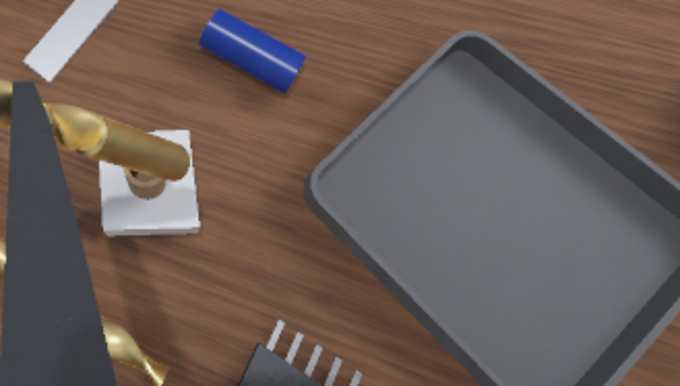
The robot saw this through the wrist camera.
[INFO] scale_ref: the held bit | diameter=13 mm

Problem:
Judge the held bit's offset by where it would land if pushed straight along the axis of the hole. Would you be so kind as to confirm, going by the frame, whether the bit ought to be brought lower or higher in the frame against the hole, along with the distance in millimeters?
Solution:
Higher, 7 mm
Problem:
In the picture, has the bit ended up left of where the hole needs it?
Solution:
No
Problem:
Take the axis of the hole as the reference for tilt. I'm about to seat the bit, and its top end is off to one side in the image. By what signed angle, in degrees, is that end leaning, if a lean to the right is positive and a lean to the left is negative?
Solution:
-29°
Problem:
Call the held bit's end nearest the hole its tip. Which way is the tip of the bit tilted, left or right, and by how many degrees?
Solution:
Right, 29 degrees
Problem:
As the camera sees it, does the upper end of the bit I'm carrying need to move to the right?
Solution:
Yes
